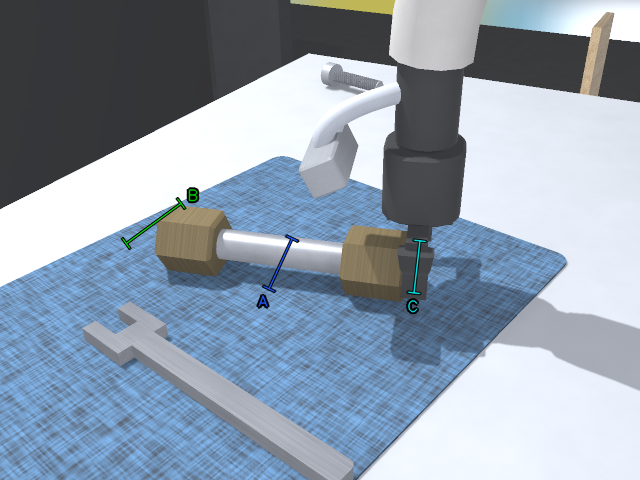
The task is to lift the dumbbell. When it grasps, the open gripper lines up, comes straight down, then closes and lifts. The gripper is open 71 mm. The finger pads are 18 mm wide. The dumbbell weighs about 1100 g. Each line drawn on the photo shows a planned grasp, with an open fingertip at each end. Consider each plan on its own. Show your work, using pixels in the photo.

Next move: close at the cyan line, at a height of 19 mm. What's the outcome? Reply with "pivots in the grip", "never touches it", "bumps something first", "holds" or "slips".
Open fingertips: (413, 292) and (419, 240)
Way in: clear.
The fingers overlap it by 27 mm from their tips.
They meet a corner or a slope.
That's too steep for friction to hold.
Answer: slips

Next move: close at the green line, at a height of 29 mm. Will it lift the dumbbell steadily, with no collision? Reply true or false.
Open fingertips: (126, 243) and (181, 203)
Way in: clear.
Between the pads: nothing. They close 3 mm to the side of it.
Answer: false
